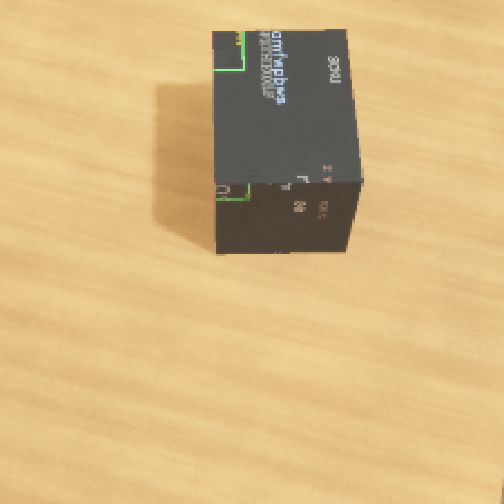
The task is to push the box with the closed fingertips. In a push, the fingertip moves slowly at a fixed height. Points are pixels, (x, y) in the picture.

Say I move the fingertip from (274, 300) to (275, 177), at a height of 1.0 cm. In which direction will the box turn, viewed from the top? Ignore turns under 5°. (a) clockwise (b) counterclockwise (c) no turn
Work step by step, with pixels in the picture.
In the picture, it goes mostly up.
The center of mass is at (280, 143). Projected to the push's height, it's at (278, 163).
The push's line passes through the center of mass.
Pushing up, through the center of mass, slides it with almost no turn.
Answer: c
